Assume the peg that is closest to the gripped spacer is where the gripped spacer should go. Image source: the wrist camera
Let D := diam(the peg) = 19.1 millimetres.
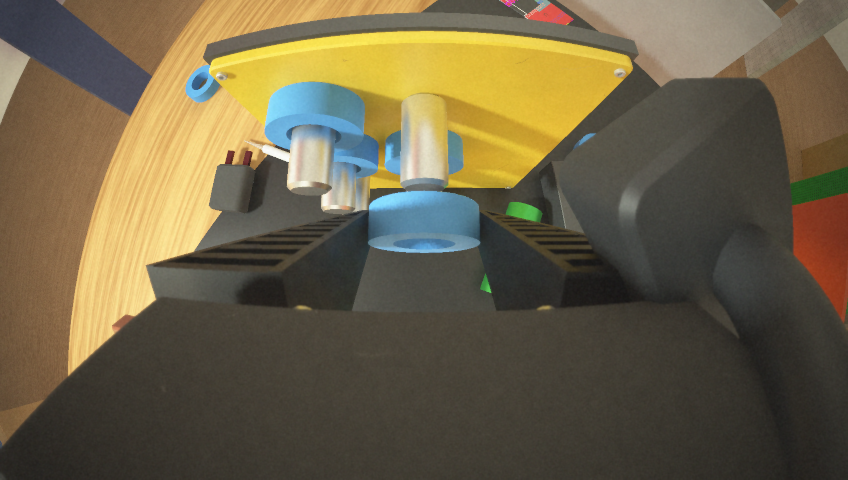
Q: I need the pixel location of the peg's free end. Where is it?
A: [424, 188]

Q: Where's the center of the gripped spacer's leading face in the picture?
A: [424, 208]

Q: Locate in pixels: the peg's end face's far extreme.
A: [424, 193]

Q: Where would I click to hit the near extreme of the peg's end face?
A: [424, 183]

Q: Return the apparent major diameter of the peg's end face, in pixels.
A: 39 px

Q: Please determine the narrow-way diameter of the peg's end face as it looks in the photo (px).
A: 10 px

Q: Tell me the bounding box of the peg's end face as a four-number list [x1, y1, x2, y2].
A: [404, 183, 444, 193]

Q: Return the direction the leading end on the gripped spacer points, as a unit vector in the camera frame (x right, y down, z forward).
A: [0.00, -0.98, 0.19]

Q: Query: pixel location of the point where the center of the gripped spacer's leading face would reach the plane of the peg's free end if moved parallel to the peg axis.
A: [424, 189]

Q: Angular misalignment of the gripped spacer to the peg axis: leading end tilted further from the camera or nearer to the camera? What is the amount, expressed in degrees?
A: Further, 5.5°
